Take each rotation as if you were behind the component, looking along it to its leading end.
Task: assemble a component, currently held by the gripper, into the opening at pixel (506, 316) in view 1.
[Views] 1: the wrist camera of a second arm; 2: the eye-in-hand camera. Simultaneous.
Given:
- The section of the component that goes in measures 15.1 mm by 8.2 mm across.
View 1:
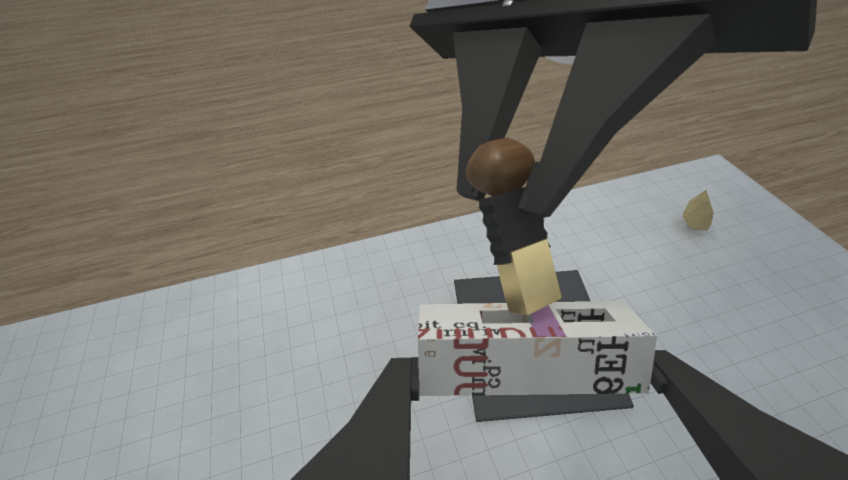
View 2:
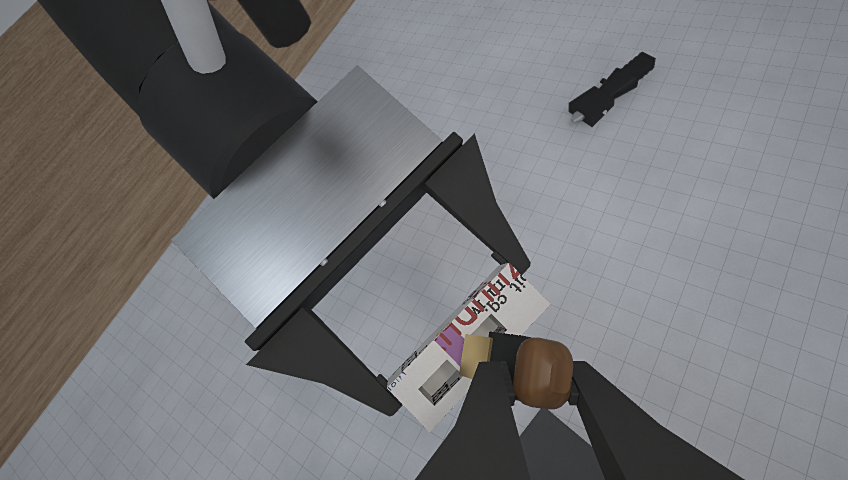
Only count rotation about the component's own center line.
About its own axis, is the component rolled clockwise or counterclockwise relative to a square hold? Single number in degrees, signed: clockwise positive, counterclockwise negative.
11
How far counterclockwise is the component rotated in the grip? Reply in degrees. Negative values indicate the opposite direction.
-11
